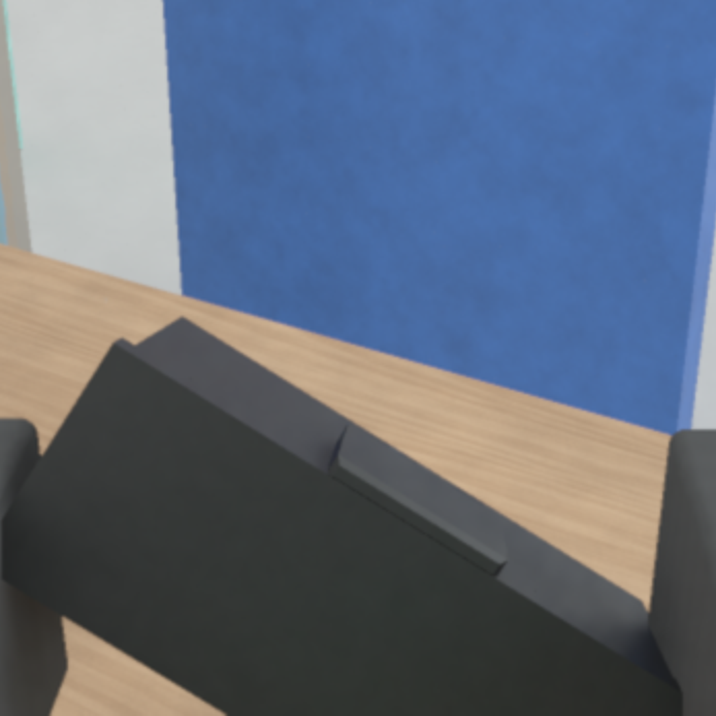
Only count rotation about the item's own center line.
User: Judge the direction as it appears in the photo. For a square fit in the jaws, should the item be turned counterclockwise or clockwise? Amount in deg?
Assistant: Counterclockwise, 31°

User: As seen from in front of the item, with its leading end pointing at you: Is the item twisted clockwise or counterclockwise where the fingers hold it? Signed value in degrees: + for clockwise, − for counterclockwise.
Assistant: -31

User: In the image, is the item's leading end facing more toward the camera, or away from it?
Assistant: Away
